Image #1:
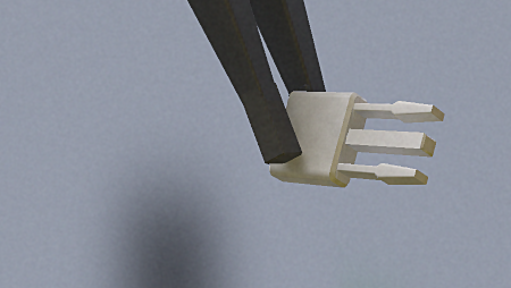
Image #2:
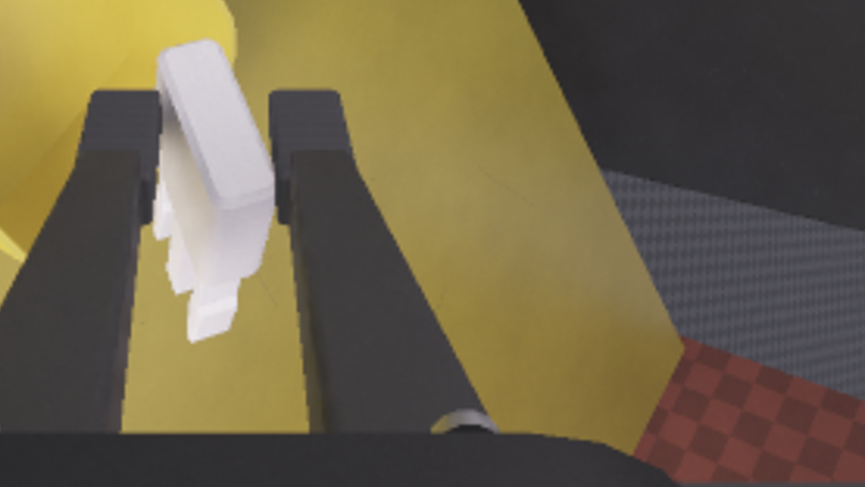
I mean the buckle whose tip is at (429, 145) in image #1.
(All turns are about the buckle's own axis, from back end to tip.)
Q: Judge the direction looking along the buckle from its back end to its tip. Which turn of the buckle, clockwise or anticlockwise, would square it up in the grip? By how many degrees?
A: 20 degrees clockwise
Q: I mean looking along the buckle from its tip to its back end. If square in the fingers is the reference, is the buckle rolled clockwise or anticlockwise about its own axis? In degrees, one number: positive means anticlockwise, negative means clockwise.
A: -20
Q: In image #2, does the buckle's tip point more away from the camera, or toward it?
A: Away
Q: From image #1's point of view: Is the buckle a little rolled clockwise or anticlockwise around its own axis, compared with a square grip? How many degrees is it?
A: 20 degrees clockwise
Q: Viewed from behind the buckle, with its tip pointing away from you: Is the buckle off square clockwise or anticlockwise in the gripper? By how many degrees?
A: 20 degrees anticlockwise
